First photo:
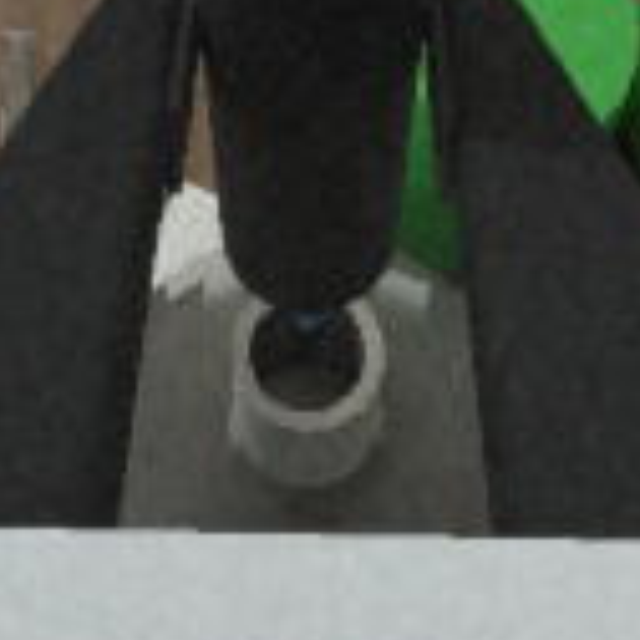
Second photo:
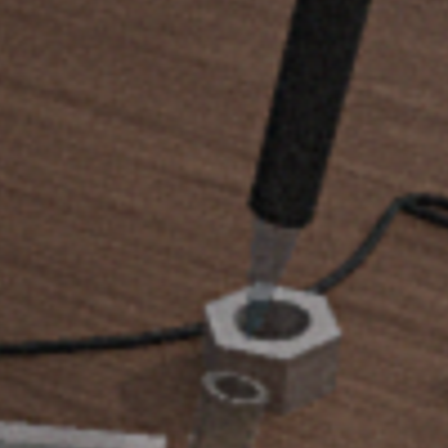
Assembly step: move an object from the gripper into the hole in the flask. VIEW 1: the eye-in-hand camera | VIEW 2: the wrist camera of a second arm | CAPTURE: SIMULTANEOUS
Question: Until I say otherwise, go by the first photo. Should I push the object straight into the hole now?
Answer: Yes. It's lined up and straight, so push it straight in.
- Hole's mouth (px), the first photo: (307, 352)
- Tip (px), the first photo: (307, 318)
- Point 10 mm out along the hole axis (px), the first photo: (307, 324)
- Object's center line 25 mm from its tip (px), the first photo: (309, 233)
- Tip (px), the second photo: (248, 339)
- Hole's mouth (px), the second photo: (235, 388)
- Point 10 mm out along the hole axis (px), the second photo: (246, 345)
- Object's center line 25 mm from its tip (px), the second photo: (277, 222)
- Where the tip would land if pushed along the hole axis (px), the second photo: (236, 388)
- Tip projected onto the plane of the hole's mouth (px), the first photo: (307, 351)
